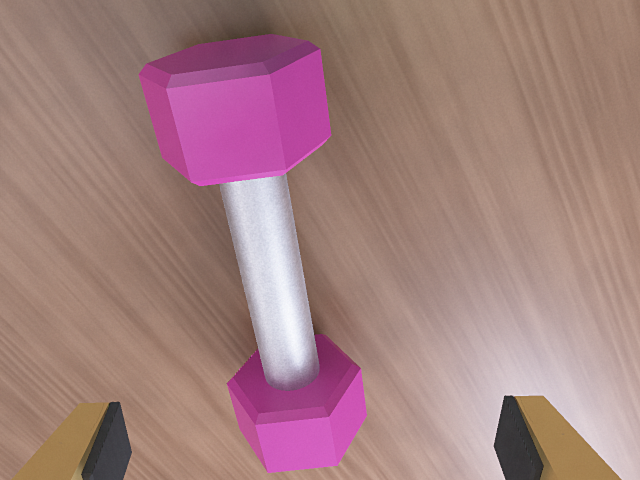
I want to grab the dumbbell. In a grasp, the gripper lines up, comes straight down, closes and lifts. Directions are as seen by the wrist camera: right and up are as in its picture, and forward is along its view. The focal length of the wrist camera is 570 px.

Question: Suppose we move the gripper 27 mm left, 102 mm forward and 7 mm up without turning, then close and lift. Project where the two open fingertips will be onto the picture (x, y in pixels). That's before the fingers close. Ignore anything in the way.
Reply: (146, 322) and (345, 319)

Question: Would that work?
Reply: No

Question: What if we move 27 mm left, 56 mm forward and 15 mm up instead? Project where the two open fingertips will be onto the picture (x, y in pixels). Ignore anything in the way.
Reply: (100, 315) and (353, 312)

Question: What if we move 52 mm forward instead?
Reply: (185, 369) and (443, 365)

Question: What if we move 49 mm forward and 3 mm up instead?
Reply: (183, 362) and (446, 358)

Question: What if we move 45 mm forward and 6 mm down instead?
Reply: (180, 394) and (448, 389)

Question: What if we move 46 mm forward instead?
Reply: (181, 374) and (448, 370)
